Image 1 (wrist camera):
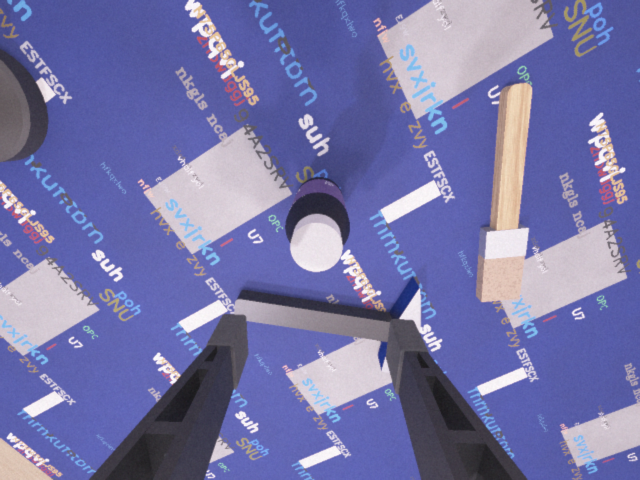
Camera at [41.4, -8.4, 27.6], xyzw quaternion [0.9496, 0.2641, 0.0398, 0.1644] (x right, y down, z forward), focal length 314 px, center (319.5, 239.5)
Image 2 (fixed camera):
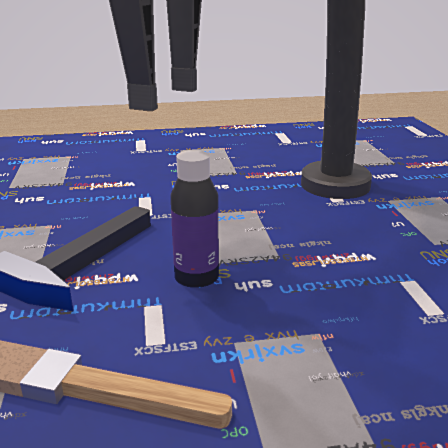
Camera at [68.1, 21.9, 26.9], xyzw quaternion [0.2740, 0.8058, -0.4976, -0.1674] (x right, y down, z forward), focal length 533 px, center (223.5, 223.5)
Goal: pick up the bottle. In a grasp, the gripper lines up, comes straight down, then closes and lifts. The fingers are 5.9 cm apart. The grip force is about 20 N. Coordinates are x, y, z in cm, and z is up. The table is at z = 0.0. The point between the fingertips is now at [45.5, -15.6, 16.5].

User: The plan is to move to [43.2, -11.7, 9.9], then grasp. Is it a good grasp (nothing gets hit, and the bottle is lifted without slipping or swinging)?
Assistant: No

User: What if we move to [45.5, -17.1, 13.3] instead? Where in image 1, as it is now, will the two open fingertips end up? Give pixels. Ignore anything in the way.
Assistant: [248, 318] and [360, 321]

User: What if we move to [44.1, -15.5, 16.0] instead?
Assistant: [223, 311] and [360, 315]

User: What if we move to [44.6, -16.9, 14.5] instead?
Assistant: [229, 320] and [349, 324]

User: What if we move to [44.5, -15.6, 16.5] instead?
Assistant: [225, 324] and [367, 328]

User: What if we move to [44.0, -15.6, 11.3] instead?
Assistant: [246, 267] and [349, 270]

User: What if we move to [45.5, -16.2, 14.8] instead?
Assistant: [250, 321] and [373, 325]

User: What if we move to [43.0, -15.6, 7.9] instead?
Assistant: [243, 238] and [331, 241]

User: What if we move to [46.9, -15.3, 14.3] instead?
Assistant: [286, 317] and [406, 320]
